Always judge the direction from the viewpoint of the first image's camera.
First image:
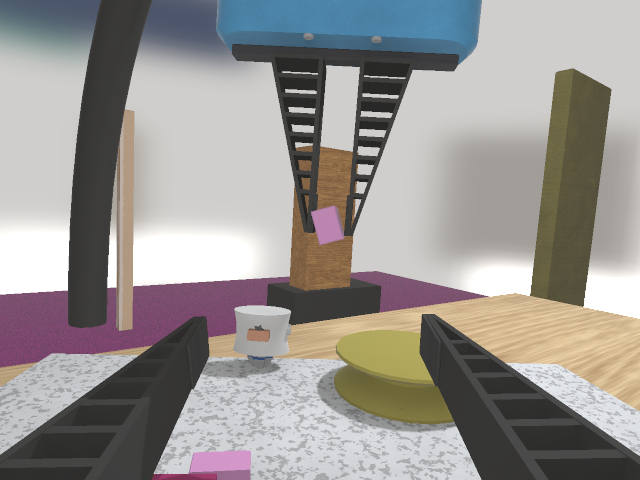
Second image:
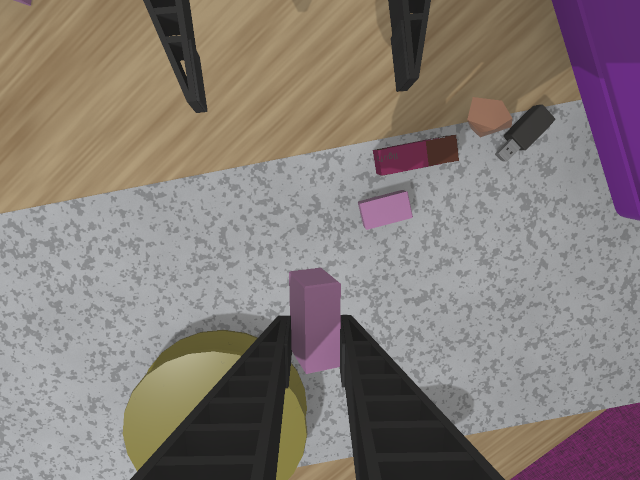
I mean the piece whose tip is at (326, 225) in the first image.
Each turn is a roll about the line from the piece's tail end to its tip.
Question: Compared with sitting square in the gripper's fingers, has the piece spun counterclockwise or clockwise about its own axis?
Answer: Counterclockwise
